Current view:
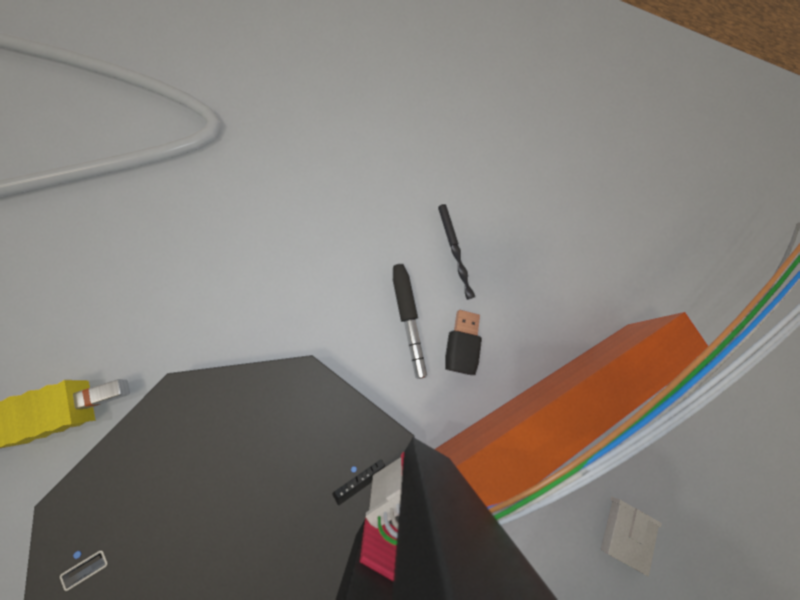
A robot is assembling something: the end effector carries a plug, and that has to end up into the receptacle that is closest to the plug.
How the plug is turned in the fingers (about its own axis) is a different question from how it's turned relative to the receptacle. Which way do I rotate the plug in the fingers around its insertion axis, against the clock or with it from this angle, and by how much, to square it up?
Against the clock, 27°
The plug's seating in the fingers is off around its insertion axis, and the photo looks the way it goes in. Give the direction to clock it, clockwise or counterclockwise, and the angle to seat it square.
counterclockwise, 27°
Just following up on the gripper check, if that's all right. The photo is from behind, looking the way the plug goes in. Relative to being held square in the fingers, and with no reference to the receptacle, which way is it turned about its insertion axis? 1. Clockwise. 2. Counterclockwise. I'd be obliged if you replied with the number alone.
1
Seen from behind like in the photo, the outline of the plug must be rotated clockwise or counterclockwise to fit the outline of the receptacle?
clockwise
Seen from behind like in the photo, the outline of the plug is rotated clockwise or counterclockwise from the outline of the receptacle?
counterclockwise
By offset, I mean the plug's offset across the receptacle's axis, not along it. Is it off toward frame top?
Yes
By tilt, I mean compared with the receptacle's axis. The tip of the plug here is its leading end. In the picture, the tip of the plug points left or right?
right
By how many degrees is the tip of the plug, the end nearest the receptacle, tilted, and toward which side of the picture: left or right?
9° to the right
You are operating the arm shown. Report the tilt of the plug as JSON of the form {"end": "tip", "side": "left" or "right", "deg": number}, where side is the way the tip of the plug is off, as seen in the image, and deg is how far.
{"end": "tip", "side": "right", "deg": 9}
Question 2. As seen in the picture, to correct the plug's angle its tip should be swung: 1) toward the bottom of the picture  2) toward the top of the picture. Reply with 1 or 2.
1
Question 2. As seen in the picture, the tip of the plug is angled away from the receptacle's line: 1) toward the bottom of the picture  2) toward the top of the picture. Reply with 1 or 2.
2
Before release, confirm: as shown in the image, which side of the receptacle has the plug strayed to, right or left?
Right
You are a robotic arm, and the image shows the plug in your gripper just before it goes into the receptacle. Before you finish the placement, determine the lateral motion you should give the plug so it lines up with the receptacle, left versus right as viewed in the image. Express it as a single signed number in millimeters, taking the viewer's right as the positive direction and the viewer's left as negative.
-15.5 mm
